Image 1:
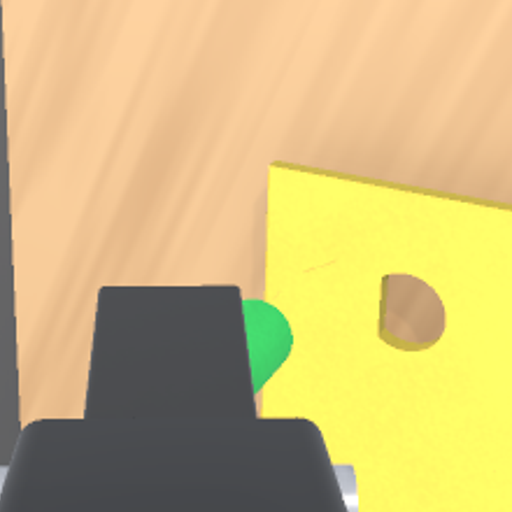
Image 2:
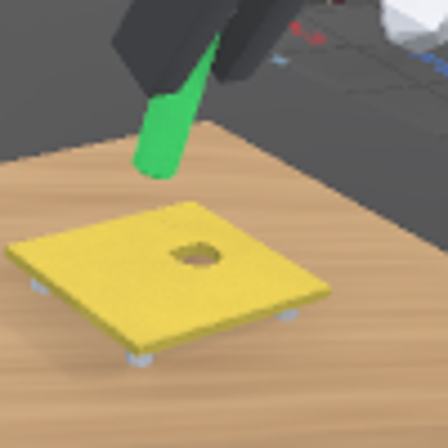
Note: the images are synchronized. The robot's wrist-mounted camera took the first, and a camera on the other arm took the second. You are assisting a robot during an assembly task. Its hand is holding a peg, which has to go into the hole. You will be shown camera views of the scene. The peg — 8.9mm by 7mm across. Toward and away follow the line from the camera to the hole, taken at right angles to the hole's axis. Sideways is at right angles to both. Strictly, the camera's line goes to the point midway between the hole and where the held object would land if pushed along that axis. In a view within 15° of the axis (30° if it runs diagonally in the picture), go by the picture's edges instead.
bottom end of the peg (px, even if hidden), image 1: (257, 334)
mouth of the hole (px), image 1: (404, 312)
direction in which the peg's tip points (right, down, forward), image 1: [0.39, -0.23, 0.90]
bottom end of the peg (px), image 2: (153, 169)
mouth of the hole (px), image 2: (195, 253)
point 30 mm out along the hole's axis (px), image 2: (217, 105)
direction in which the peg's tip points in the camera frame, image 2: [-0.24, 0.86, 0.44]
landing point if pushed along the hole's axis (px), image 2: (145, 224)
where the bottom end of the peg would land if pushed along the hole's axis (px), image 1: (298, 294)
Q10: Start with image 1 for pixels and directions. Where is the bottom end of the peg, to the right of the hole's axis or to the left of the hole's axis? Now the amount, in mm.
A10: 11 mm left
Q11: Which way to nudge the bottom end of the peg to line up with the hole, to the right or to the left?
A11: right
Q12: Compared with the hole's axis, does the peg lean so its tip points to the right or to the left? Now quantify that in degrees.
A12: 1 degree left
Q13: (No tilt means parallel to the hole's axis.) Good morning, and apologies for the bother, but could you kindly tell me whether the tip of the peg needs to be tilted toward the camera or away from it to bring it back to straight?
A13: Toward
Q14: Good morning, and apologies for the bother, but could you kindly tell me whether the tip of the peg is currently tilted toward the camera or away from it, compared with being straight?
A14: Away
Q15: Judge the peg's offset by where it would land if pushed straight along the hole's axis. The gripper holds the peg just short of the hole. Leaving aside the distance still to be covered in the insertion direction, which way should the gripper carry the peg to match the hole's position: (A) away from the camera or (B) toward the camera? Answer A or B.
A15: B
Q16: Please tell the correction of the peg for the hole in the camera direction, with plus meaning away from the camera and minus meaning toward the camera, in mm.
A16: -9 mm
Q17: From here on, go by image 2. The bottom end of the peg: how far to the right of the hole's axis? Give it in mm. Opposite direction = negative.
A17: -10
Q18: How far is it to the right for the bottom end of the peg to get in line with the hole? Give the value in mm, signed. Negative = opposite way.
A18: 10
